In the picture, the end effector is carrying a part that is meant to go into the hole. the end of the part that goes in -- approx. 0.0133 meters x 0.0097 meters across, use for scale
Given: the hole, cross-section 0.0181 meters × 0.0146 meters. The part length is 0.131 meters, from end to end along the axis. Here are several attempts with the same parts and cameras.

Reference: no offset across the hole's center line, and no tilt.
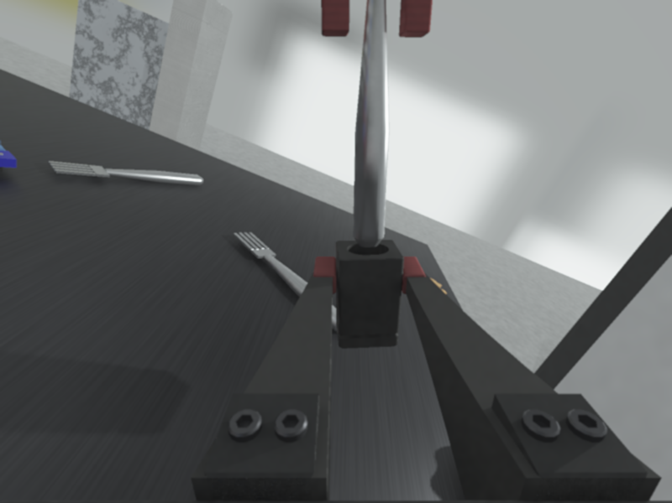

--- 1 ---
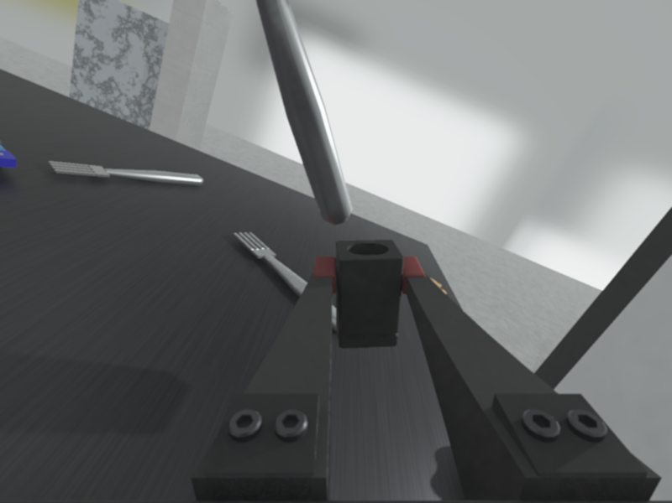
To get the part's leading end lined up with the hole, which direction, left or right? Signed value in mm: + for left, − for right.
-13

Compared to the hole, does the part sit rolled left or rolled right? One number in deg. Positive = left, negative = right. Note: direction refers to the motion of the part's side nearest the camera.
0

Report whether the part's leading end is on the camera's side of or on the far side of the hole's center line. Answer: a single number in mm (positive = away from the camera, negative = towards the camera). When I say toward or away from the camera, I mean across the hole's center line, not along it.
-1
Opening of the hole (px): (367,248)
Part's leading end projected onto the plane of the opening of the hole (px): (338,249)

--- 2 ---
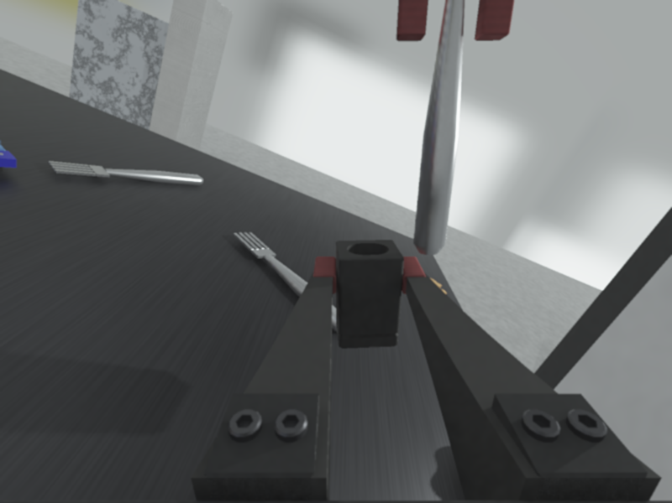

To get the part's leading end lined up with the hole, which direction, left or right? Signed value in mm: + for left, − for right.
25

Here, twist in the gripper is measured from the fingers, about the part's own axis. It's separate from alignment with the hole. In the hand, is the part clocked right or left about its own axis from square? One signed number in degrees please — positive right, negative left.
10

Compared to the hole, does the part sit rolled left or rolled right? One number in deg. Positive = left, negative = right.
-2

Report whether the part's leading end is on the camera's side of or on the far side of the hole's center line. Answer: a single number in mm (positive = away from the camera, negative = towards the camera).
0
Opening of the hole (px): (367,248)
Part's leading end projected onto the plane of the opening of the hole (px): (428,253)

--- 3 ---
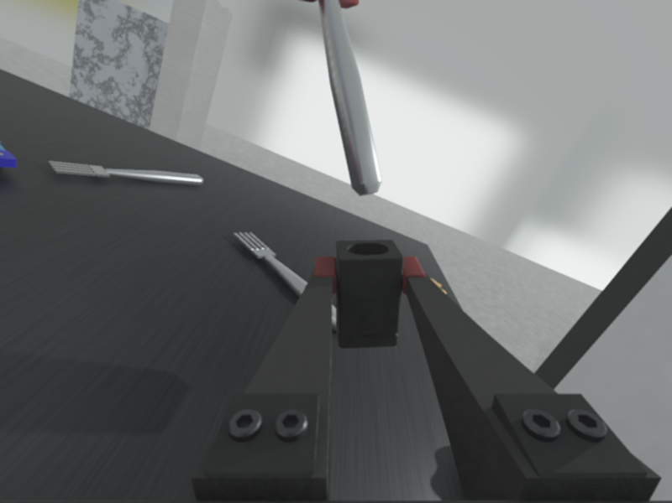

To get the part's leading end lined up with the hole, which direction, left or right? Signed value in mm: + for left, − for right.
0

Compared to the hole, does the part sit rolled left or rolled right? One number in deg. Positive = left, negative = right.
-19

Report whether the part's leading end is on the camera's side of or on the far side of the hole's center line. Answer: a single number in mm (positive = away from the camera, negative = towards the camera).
2
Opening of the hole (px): (367,248)
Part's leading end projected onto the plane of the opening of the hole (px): (367,247)

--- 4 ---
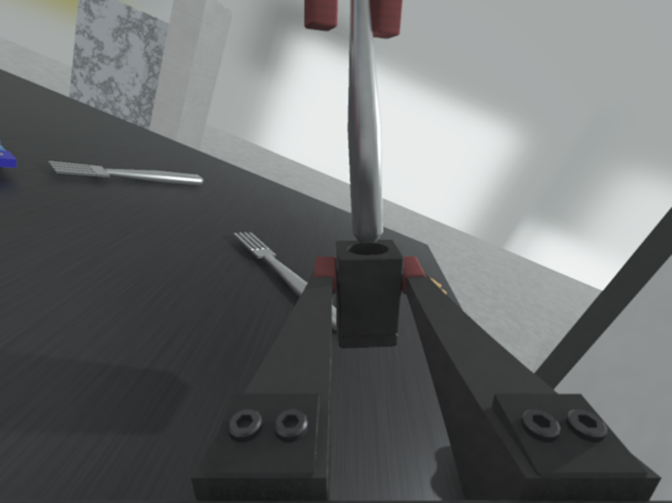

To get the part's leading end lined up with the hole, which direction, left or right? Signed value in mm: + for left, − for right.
0

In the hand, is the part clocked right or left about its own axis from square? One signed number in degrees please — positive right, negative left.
-19

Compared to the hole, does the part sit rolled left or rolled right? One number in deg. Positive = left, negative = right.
0

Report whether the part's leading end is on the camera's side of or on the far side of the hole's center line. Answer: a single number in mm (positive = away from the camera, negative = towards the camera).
2
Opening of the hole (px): (367,248)
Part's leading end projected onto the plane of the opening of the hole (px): (367,247)

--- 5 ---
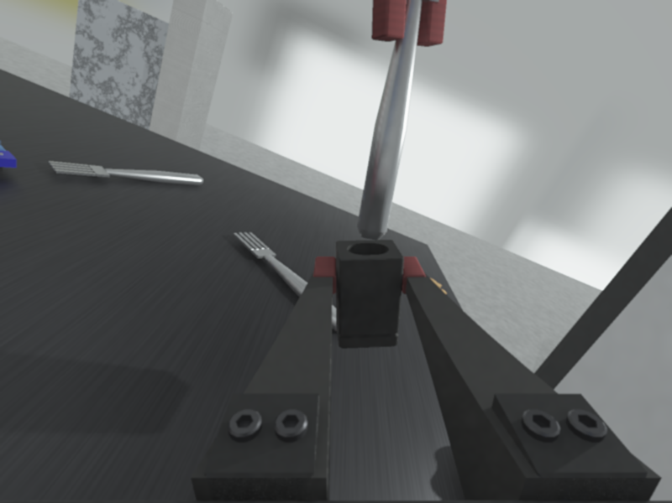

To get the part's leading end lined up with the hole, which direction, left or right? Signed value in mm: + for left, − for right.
1

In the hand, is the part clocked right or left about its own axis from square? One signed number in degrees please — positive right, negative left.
-30

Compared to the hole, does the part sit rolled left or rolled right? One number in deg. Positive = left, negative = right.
3

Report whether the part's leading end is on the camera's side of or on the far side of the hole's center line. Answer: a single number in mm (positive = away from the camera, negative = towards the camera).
4
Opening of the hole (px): (367,248)
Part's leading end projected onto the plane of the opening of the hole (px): (369,245)

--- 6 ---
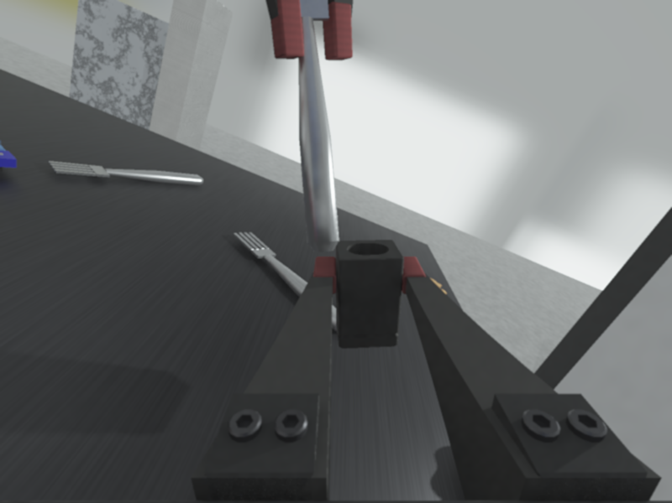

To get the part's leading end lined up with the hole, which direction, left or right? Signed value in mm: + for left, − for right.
-19

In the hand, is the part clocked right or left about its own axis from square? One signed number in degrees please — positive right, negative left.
-26

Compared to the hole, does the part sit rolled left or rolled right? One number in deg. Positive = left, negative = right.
-3

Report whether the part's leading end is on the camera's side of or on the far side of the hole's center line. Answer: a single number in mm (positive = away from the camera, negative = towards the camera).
-6
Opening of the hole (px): (367,248)
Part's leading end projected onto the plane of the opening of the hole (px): (323,253)

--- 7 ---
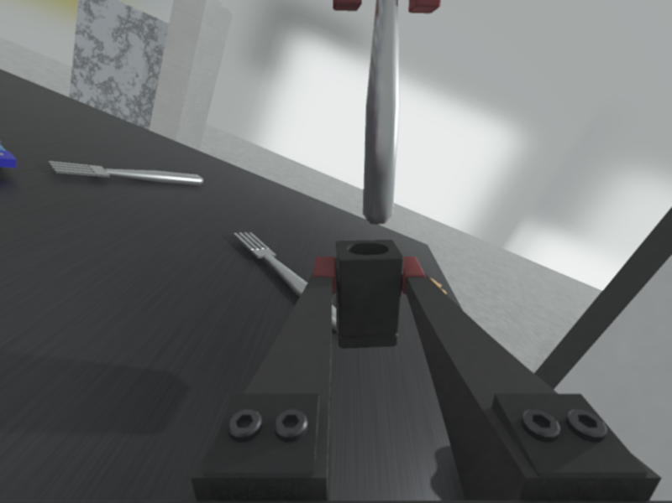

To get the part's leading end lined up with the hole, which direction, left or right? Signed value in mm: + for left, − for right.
4

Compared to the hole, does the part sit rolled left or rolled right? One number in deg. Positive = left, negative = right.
-4

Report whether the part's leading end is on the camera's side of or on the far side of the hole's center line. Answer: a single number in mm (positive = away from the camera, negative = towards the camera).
5
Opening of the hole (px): (367,248)
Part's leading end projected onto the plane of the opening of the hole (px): (376,245)
